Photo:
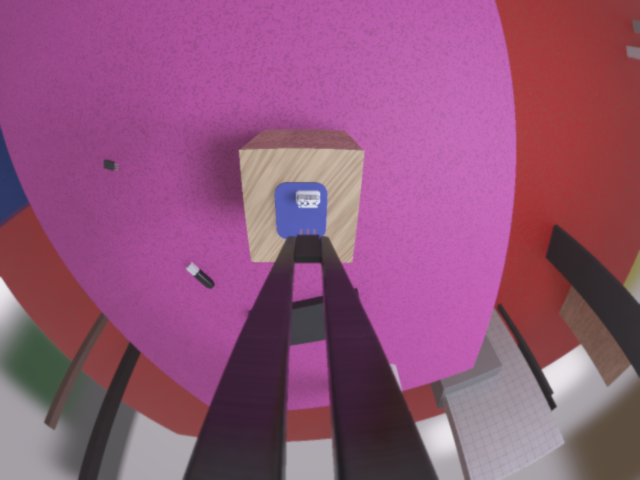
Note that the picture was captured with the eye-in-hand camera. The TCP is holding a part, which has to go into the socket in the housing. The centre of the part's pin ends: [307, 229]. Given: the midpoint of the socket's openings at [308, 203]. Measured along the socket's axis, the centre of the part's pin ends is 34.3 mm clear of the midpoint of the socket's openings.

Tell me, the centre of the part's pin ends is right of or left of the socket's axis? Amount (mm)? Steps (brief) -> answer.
Tip at [307, 229], socket at [308, 203]
Gap along the axis ≈ 34.3 mm
Pushed straight in, it lands at [308, 203]
Its miss has a component of 0.0 px right
Scale that way ≈ 1.53 px/mm
Offset = 0.0 / 1.53 = 0.0 mm
Answer: 0.0 mm
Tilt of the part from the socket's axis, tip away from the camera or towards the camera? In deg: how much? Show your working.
If it were straight, the part would be seen about 30° from end-on
It's seen about 30° from end-on
Its rear end leans 30 - 30 = 0°
Answer: 0°
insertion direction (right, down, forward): [-0.04, -0.53, 0.85]
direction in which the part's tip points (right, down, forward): [-0.04, -0.53, 0.85]
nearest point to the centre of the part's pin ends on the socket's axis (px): [307, 229]
